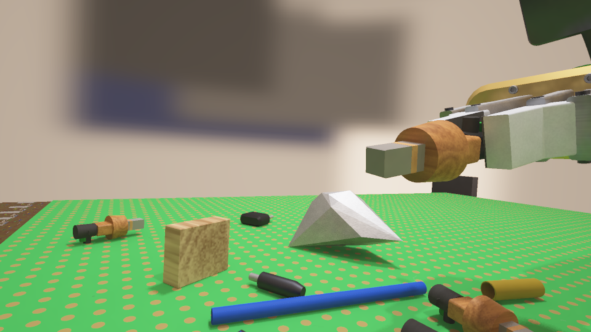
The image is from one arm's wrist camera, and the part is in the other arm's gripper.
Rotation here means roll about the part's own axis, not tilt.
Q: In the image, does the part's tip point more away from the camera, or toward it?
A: Toward
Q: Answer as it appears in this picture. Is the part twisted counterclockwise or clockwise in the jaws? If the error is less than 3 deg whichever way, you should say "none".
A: Clockwise
